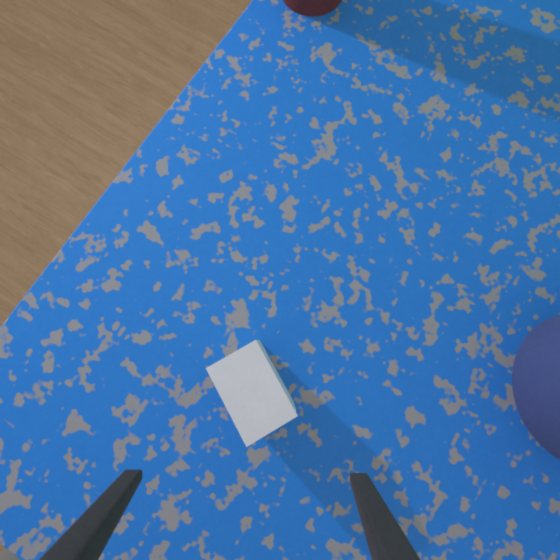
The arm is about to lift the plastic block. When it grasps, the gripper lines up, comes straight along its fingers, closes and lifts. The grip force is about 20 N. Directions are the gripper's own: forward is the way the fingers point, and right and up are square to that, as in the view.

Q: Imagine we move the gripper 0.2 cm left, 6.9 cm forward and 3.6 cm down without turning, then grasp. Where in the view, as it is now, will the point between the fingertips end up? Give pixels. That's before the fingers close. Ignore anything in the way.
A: (253, 458)

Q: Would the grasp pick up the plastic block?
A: No.

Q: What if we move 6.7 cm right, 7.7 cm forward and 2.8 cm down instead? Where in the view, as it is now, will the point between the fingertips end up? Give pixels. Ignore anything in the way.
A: (372, 439)

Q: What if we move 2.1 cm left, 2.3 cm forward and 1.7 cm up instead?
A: (202, 403)
